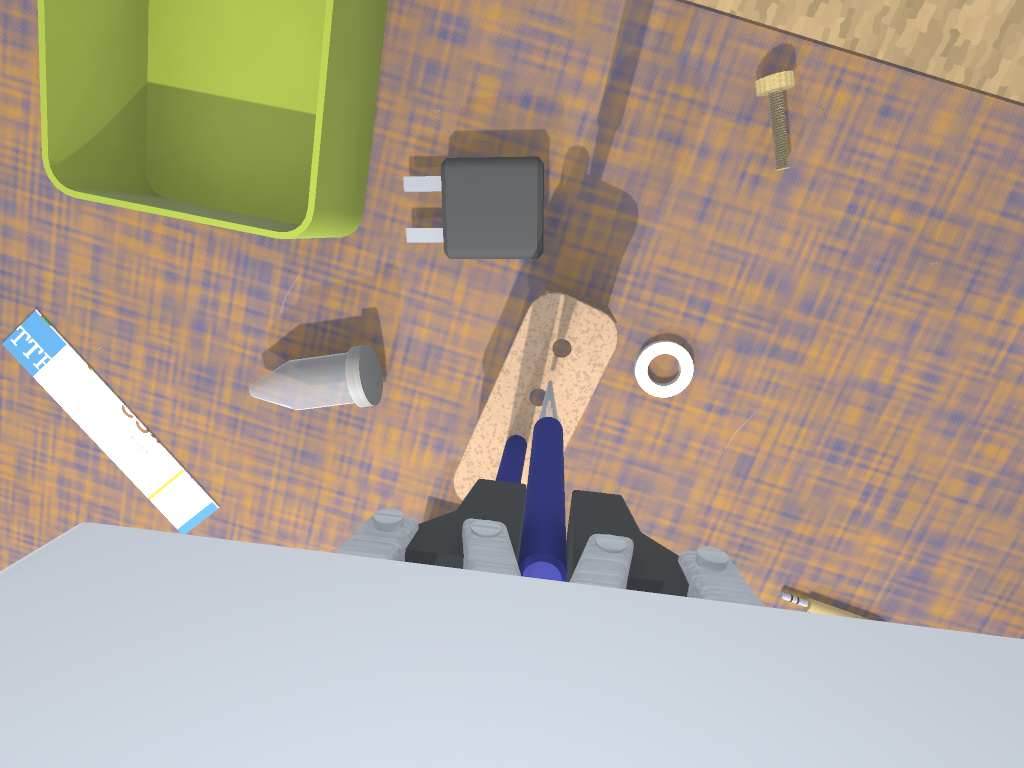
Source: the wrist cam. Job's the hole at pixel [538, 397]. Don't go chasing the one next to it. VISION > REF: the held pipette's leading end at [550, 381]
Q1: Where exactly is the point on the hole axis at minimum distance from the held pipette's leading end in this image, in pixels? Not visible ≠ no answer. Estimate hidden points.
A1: [538, 400]

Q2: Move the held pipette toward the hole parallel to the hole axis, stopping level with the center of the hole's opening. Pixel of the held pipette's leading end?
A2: [550, 379]

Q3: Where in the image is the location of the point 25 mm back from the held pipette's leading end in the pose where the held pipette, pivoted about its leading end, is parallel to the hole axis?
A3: [548, 400]

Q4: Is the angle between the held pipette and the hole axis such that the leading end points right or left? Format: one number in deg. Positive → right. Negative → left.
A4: -0.8

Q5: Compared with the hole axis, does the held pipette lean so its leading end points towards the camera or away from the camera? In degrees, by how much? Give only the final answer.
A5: 0.8 degrees towards

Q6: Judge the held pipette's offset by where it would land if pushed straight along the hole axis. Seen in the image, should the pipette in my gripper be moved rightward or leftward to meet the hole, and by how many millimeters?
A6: Leftward, 3.7 mm

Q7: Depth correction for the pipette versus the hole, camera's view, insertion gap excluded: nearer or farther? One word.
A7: farther

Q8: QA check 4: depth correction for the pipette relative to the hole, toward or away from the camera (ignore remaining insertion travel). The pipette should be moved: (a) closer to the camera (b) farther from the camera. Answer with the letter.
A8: b
